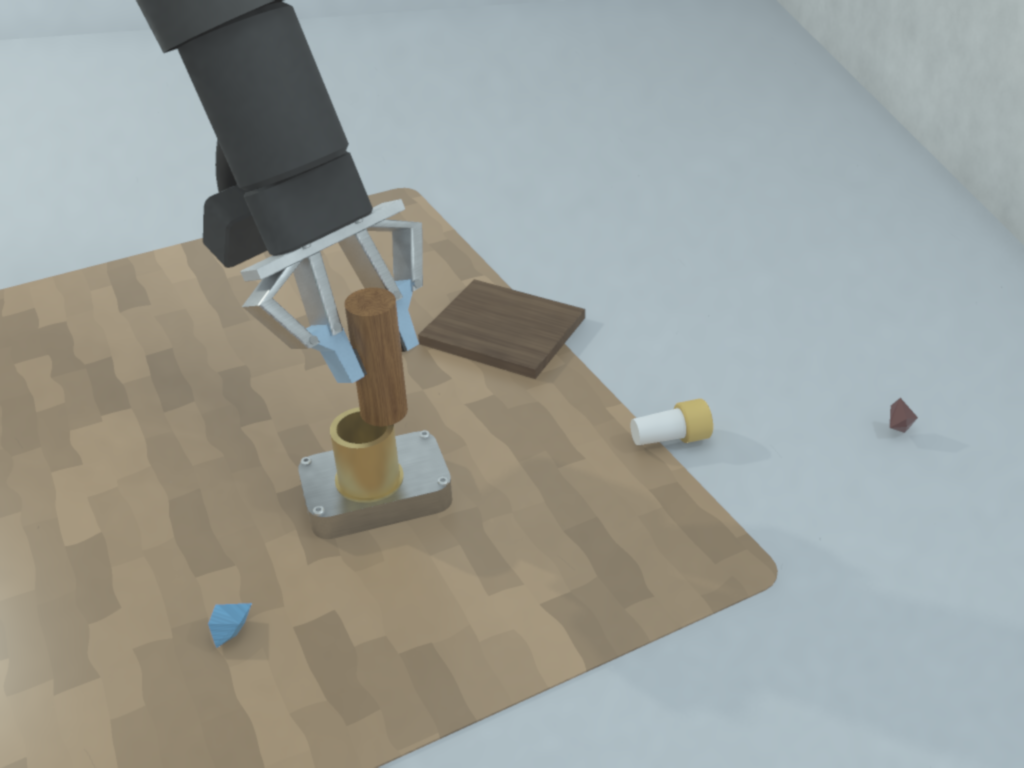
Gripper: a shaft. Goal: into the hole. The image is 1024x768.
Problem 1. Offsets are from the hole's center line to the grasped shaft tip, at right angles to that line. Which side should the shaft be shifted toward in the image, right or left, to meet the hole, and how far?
Left, 13.2 mm
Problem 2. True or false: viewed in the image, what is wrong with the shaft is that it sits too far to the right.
True
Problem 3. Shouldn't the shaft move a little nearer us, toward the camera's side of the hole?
Yes
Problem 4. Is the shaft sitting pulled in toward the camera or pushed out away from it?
Pushed out away from the camera, 9.9 mm.
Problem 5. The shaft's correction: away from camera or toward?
Toward the camera.
